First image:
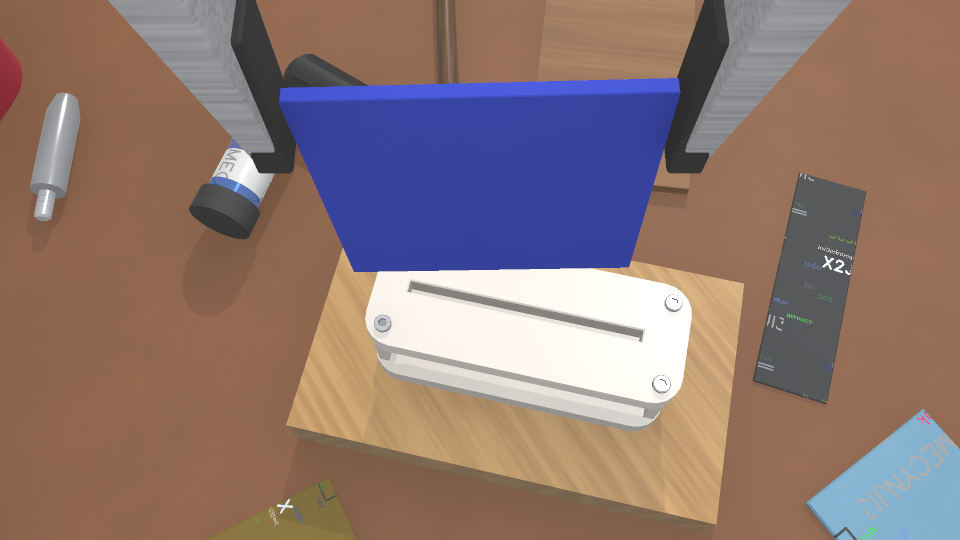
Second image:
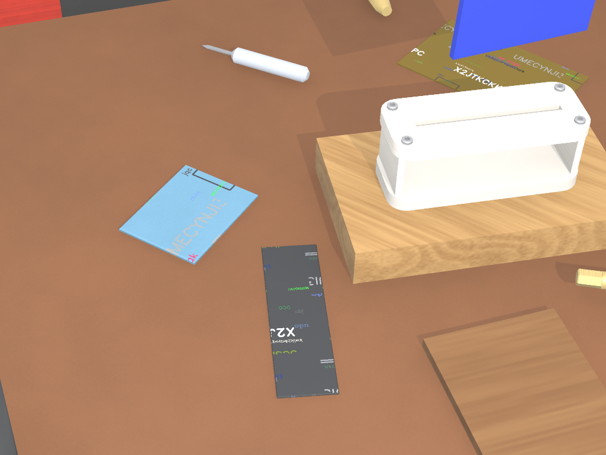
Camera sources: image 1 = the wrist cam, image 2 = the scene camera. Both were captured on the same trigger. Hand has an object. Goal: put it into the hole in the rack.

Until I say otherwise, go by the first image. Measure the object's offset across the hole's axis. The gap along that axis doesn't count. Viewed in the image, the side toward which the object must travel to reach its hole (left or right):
Right

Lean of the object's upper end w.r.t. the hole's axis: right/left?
Left

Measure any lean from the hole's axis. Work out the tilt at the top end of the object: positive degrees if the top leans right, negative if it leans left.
-2°

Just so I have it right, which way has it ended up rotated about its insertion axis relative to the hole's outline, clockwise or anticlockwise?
Anticlockwise

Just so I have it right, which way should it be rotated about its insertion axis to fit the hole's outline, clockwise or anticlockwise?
Clockwise

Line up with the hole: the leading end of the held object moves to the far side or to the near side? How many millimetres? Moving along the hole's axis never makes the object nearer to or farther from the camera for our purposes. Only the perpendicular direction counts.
Far side, 1.6 mm

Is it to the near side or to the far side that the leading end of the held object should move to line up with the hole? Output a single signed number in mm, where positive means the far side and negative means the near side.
1.6
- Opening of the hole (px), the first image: (524, 310)
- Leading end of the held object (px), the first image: (490, 264)
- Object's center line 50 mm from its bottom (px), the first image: (482, 154)
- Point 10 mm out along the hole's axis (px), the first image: (526, 297)
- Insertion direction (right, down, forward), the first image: [0.00, 0.39, 0.92]
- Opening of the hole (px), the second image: (489, 114)
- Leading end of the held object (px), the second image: (519, 43)
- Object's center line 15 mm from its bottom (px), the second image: (527, 11)
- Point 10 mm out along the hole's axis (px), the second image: (492, 96)
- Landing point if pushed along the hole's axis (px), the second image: (507, 108)
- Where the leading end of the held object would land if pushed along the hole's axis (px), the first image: (489, 313)
